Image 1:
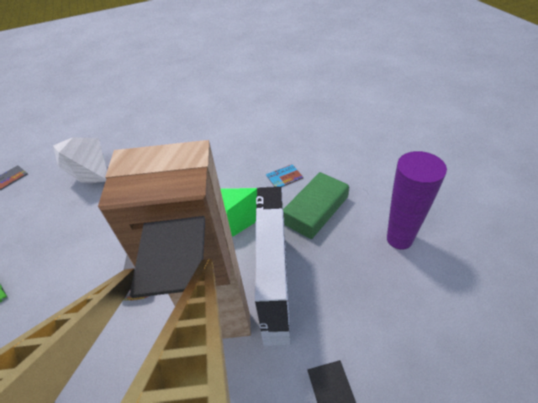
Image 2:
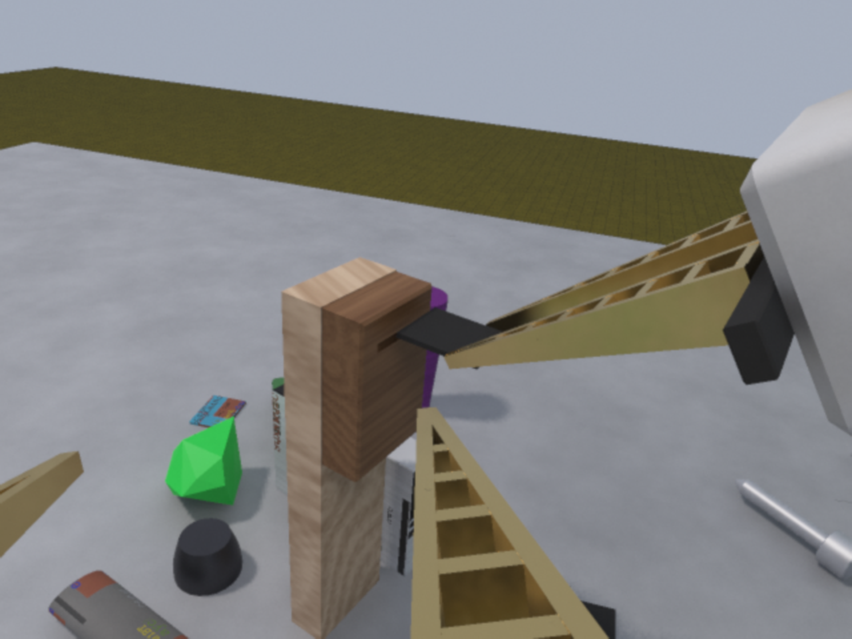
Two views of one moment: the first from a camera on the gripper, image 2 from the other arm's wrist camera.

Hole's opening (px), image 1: (161, 223)
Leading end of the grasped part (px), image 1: (174, 220)
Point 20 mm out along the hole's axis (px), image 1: (155, 265)
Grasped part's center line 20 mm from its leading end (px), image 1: (169, 263)
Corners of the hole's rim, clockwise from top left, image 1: (128, 224), (192, 217), (194, 223), (132, 229)
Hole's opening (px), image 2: (399, 334)
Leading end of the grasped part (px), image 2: (416, 321)
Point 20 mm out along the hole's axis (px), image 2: (447, 353)
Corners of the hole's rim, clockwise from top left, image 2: (377, 344), (420, 317), (419, 326), (377, 353)
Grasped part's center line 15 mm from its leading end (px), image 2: (452, 335)
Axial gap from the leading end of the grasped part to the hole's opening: 2.3 mm
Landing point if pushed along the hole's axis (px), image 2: (410, 319)
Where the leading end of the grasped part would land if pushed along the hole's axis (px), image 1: (175, 216)

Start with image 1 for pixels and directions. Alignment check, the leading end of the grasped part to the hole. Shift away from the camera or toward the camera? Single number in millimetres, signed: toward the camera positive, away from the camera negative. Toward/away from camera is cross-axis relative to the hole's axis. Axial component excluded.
-5.5

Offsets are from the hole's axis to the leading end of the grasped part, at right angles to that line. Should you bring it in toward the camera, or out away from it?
Out away from it

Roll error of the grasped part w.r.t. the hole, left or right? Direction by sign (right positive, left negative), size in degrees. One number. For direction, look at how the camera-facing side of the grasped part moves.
-1

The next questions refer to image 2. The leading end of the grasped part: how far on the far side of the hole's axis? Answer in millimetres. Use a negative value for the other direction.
3.5

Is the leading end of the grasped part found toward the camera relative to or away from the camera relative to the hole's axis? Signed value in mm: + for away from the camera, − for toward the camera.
3.5
